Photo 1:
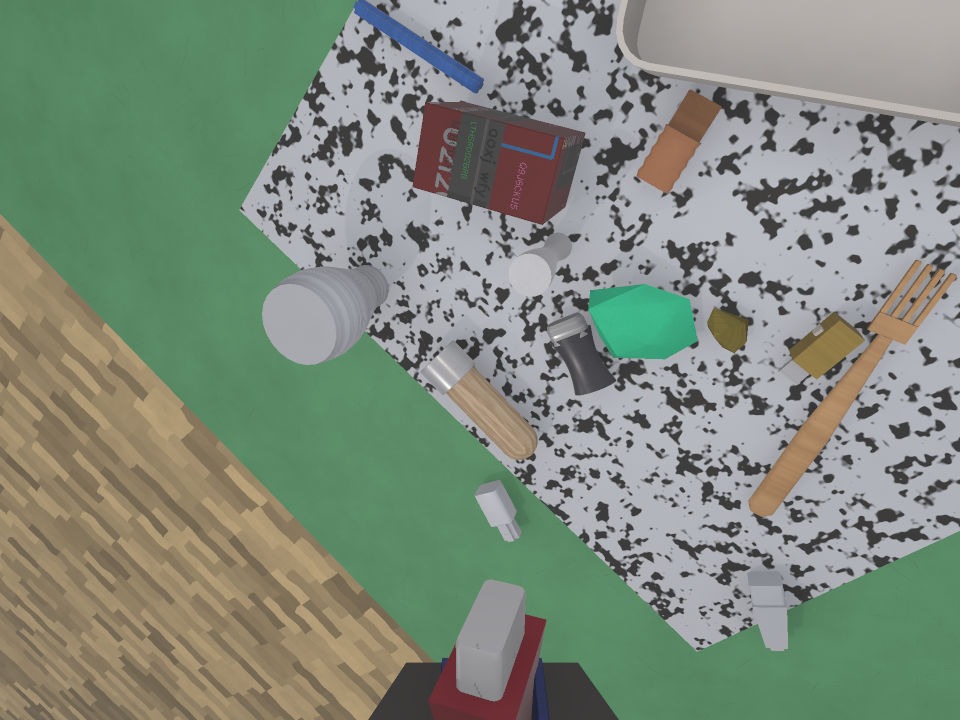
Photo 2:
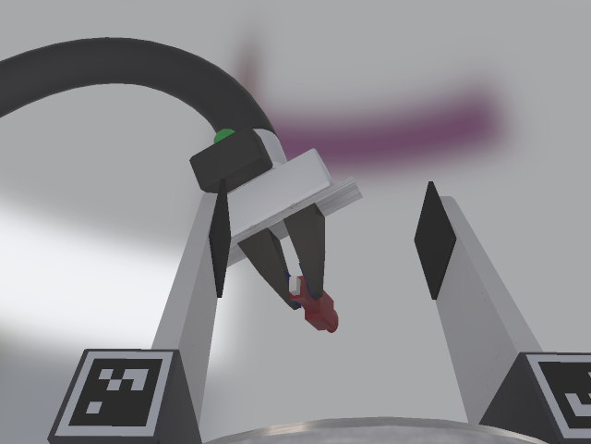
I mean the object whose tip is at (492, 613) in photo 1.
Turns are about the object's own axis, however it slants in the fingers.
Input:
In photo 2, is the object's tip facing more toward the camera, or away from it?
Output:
Toward
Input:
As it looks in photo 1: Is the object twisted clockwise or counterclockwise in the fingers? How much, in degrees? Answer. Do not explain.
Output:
Clockwise, 19°
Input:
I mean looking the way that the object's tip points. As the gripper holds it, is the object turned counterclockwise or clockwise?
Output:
Counterclockwise
